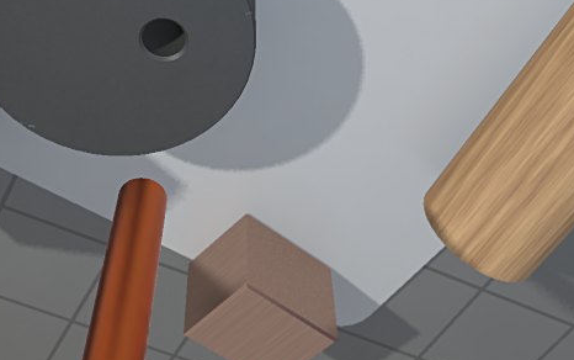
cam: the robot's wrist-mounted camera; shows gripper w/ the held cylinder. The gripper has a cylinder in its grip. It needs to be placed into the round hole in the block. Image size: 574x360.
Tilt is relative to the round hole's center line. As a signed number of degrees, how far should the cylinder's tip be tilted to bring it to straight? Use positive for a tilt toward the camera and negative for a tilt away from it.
+6°
